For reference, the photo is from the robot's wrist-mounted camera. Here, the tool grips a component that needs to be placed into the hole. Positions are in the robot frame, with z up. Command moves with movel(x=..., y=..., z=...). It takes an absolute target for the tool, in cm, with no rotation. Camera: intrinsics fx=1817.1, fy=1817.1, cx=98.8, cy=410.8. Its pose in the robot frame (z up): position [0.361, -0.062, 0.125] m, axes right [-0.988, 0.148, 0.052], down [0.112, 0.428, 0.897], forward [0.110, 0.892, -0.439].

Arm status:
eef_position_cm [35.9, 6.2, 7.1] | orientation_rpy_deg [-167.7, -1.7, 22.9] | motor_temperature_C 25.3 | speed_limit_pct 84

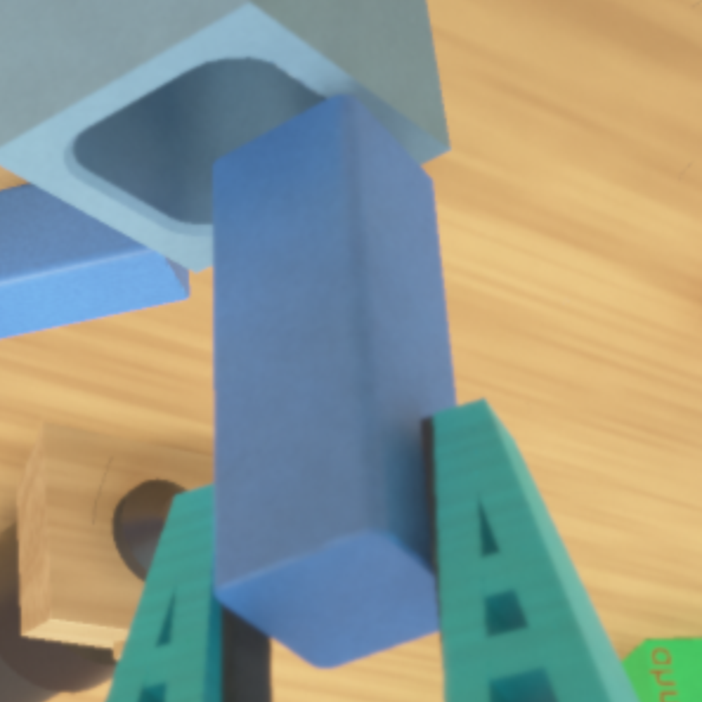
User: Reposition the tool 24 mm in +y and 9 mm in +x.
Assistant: movel(x=36.8, y=8.6, z=7.1)
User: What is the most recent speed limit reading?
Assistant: 84%
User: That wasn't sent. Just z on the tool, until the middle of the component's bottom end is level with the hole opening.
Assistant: movel(x=35.9, y=6.2, z=6.8)
